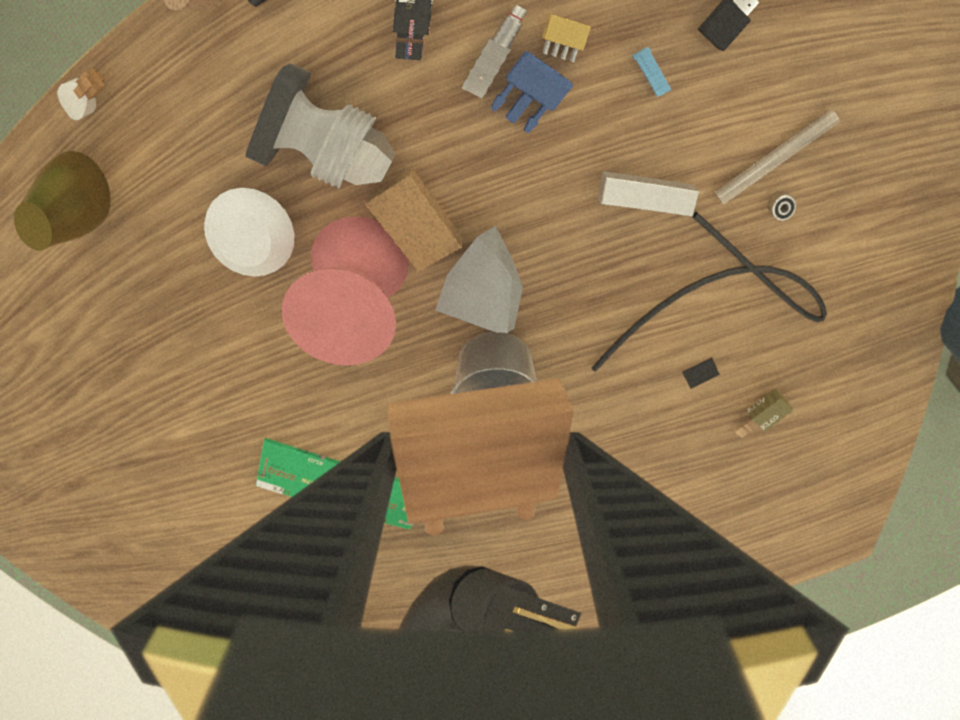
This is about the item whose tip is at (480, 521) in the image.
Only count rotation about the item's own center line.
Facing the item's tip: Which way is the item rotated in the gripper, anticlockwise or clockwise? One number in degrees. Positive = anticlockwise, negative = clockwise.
-11
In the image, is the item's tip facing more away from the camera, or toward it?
away
